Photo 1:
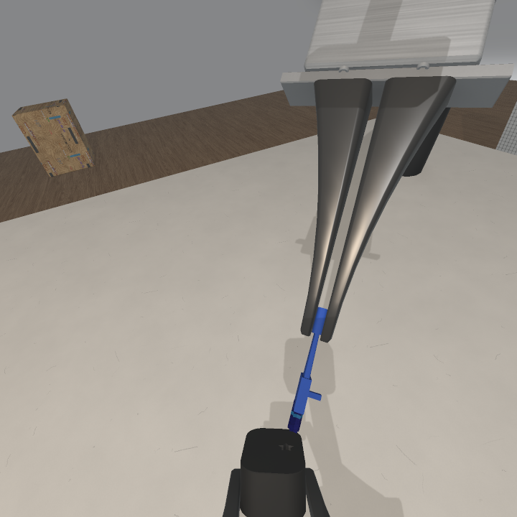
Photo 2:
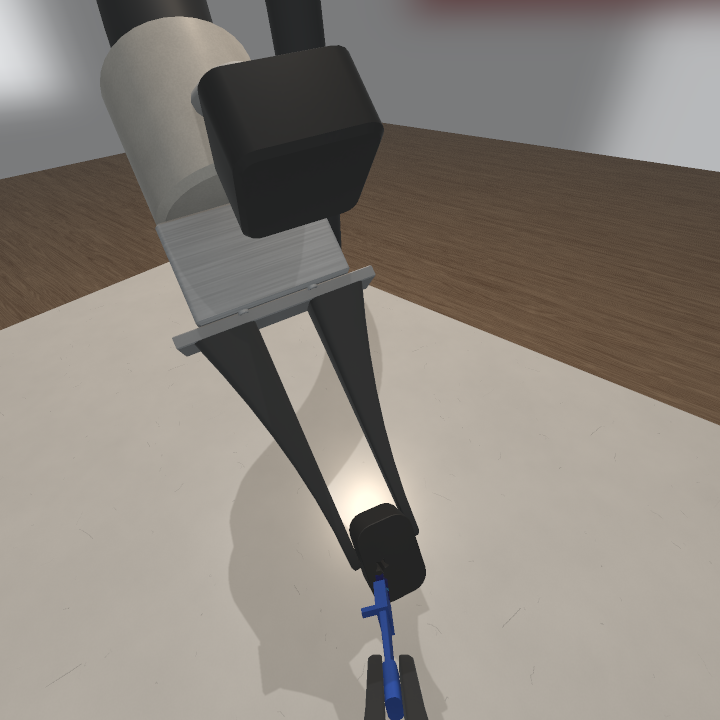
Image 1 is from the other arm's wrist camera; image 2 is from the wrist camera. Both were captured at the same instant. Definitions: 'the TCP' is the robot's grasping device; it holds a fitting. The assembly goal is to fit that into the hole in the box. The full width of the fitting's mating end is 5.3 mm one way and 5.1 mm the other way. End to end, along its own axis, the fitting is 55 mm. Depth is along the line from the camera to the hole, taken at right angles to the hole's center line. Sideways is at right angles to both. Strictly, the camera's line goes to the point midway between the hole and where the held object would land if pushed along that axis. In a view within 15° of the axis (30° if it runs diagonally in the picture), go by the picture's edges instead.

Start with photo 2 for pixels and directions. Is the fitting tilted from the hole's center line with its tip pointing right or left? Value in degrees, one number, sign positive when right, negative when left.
16
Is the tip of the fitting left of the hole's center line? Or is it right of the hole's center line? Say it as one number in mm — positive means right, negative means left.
-3.3
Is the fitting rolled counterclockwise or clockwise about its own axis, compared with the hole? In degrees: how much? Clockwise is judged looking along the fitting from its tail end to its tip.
3° clockwise
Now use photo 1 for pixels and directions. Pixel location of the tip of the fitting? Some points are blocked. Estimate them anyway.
[293, 430]
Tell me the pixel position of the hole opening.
[286, 447]
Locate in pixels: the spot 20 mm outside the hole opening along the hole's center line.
[285, 399]
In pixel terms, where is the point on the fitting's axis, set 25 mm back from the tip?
[306, 373]
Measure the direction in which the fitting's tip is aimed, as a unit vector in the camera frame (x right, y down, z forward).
[-0.28, 0.95, -0.16]
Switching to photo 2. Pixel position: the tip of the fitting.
[380, 578]
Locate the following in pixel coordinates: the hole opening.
[381, 565]
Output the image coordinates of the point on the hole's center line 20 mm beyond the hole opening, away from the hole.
[397, 589]
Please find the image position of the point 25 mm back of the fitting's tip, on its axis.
[385, 624]
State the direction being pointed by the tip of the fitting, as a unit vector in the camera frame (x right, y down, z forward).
[-0.02, -0.10, 0.99]
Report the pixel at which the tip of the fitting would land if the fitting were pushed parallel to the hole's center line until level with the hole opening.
[376, 571]
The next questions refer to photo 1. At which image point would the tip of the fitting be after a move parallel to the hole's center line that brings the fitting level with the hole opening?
[293, 446]
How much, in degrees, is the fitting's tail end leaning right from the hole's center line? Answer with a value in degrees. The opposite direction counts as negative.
15
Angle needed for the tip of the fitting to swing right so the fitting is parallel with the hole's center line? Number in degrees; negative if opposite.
15
